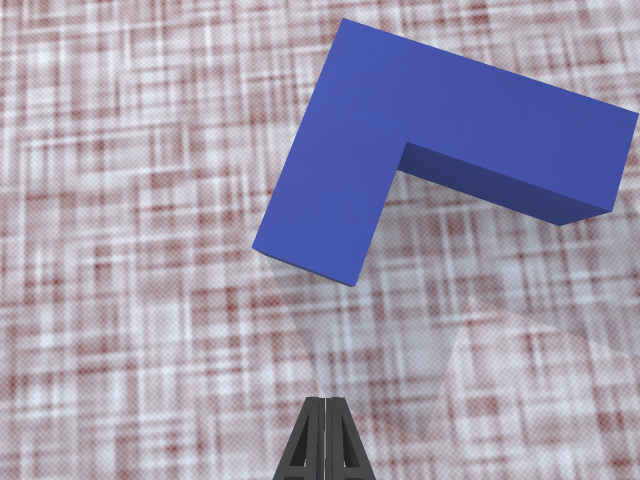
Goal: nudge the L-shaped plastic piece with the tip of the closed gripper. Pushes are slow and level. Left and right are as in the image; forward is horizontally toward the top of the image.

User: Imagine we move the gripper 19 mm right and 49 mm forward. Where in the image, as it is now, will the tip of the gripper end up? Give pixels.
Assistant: (394, 223)

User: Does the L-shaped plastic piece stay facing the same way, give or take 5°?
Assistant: Yes.

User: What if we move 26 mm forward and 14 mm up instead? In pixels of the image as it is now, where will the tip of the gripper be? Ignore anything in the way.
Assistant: (324, 311)
